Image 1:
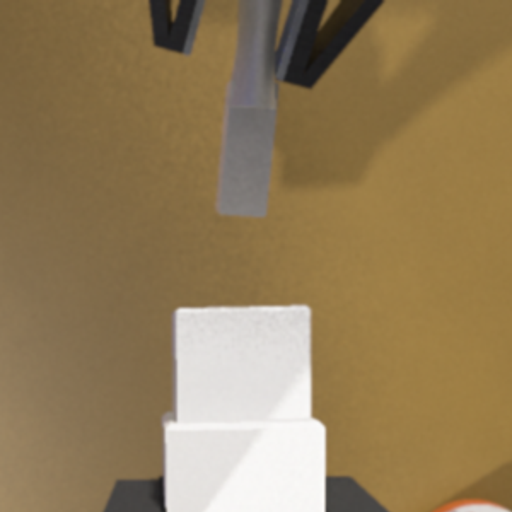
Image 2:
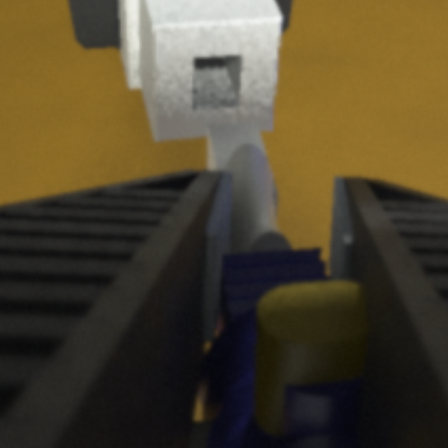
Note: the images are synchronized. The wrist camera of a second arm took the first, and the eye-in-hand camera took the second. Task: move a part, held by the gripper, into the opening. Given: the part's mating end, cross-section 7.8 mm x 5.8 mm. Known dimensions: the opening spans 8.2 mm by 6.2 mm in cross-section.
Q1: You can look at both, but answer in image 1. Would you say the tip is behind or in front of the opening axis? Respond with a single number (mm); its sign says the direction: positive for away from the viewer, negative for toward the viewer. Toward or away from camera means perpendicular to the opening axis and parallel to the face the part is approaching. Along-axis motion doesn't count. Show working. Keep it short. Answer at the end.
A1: Image 1: tip at (239, 214), opening at (236, 309)
Image 2: tip at (231, 149), opening at (216, 82)
Let g be the gap along the axis, d the offset away from image 1's camera, and s the offset to the right in image 1
s ≈ 0.5 mm
In image 1 it looks 12.0 mm out along the axis: 1.0 g - 0.02 d = 12.0
In image 2 it looks 8.0 mm out along the axis: 0.61 g + 0.74 d - 0.3 s = 8.0
Solving: g = 12.0 mm, d = 1.1 mm
So: 1.1

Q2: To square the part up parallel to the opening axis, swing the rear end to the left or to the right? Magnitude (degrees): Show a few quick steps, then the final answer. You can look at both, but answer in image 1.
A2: Tip at (239, 214)
20 mm back along its center line: (255, 47)
If it were straight, that would be at (239, 51)
The difference has a component of 16.4 px to the right
At about 8.14 px/mm, that's 16.4 / 8.14 = 2.0 mm
Its rear end leans asin(2.0 / 20) = 6° that way, so its tip points to the left
So: Left, 6°

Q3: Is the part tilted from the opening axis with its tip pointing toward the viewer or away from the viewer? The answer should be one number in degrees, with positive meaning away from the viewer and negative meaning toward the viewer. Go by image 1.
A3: 8

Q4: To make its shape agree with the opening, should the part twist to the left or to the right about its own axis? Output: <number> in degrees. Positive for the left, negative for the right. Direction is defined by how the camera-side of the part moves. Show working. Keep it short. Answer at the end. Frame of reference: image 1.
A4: Across its tip, its midline runs from (217, 212) to (262, 215)
Matched to the opening, that would run from (217, 212) to (262, 215)
So it's rolled about 0°
So: 0

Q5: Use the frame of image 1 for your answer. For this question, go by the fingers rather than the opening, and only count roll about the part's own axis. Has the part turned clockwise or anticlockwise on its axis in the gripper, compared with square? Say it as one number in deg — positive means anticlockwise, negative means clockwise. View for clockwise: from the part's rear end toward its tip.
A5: 0
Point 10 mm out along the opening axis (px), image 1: (236, 229)
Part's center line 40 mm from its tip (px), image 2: (288, 389)
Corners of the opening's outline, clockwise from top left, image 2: (193, 57), (242, 54), (239, 106), (192, 110)
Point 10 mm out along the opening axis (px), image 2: (233, 131)
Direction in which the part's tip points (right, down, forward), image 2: [-0.21, -0.54, 0.81]
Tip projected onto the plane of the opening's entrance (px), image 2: (212, 90)
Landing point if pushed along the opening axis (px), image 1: (240, 309)

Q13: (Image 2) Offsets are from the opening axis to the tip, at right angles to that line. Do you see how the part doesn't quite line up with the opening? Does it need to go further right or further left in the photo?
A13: It needs to go further right.
